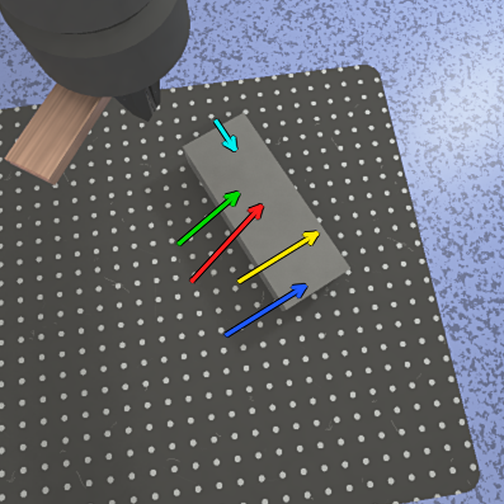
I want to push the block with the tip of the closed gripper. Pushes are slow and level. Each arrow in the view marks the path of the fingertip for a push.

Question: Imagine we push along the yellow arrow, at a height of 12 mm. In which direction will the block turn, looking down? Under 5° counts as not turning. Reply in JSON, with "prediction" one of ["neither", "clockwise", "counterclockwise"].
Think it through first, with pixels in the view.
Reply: The push goes from (239, 281) to (316, 233).
In the view, it goes mostly right.
The center of mass is at (262, 211).
The push's line passes below the center of mass.
Pushing right, below the center of mass, turns it counterclockwise.
Answer: {"prediction": "counterclockwise"}
